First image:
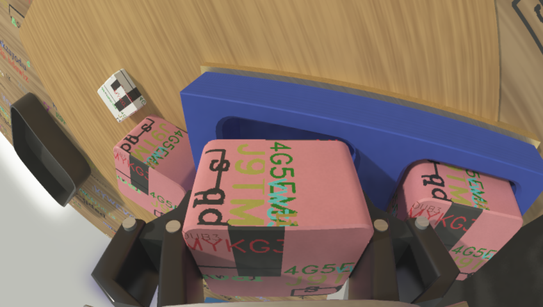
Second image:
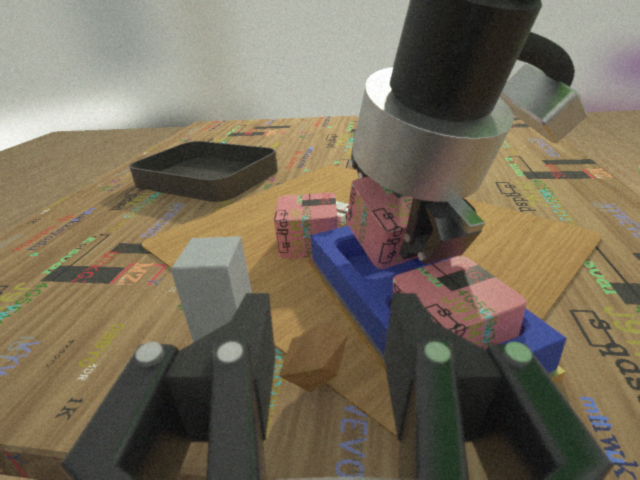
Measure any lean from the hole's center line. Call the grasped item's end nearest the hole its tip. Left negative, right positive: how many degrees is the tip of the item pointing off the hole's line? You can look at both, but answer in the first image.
-18°
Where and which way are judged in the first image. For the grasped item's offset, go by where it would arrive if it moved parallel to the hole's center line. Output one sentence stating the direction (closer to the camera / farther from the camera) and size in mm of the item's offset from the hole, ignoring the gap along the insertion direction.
The item is 6.0 mm closer to the camera.
